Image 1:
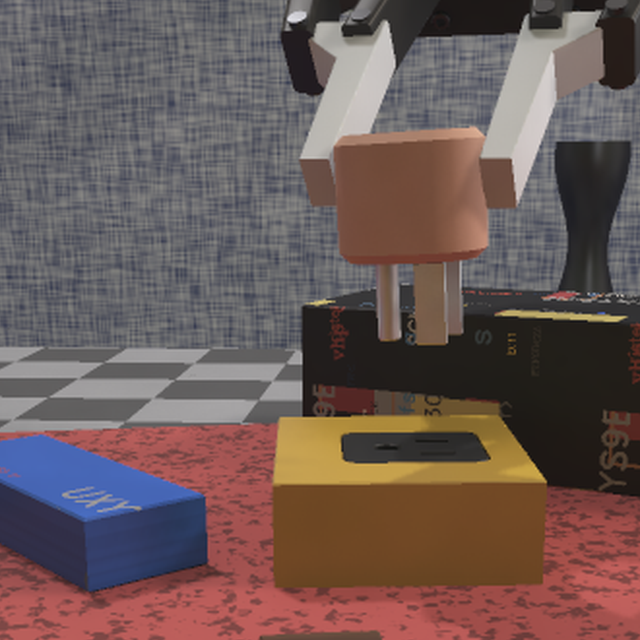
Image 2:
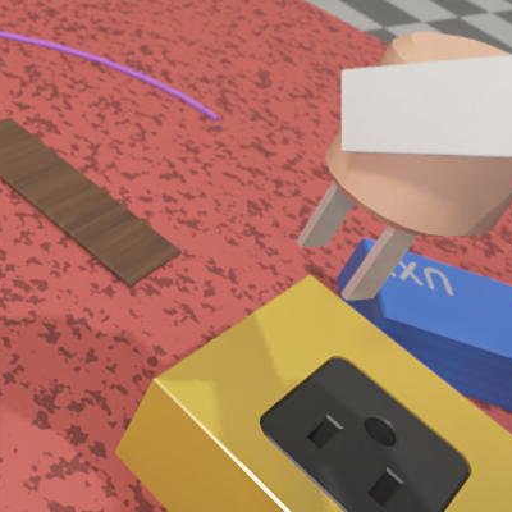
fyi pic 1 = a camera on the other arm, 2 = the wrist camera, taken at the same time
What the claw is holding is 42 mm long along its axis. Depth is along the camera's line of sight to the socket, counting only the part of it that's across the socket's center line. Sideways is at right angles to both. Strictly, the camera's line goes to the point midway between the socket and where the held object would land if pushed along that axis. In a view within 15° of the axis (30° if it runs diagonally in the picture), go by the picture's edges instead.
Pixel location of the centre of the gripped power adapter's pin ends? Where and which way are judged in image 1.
(416, 340)

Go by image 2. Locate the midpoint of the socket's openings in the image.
(367, 445)

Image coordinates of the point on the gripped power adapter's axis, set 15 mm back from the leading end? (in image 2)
(397, 204)

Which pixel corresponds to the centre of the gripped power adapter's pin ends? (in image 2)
(353, 269)

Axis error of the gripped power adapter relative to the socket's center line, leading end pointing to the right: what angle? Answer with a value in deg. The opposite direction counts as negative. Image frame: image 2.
-0.4

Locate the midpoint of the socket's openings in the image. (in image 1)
(412, 446)

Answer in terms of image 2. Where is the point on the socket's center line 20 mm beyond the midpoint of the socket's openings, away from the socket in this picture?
(423, 374)

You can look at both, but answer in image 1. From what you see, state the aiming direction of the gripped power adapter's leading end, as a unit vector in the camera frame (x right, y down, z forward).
[0.06, 0.95, 0.29]

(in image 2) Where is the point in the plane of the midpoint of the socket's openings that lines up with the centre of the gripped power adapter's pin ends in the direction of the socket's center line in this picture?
(287, 369)

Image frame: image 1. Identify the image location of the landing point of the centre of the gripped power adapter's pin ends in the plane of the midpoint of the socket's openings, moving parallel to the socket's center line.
(414, 466)

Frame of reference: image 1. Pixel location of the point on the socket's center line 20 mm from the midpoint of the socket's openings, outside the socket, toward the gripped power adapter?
(413, 360)

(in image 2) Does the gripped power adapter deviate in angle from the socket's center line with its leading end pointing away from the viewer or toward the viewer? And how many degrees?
3.0° toward

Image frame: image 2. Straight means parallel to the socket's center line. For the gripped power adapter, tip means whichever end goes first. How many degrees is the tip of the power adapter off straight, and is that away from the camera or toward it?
3.0°, toward the camera

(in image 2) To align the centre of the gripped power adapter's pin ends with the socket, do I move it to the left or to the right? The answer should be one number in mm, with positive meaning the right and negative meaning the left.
18

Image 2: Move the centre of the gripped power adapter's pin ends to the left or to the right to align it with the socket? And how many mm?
18 mm right

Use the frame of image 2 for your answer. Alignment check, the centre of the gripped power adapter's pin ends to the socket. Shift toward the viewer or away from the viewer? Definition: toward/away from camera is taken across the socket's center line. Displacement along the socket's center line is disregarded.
Toward

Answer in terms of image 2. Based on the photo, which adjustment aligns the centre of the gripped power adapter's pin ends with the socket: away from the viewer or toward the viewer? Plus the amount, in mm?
3 mm toward

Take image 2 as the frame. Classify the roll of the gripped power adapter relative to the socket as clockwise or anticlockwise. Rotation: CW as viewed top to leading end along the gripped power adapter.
Clockwise

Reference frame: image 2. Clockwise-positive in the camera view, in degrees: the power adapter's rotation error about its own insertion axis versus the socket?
20.8°
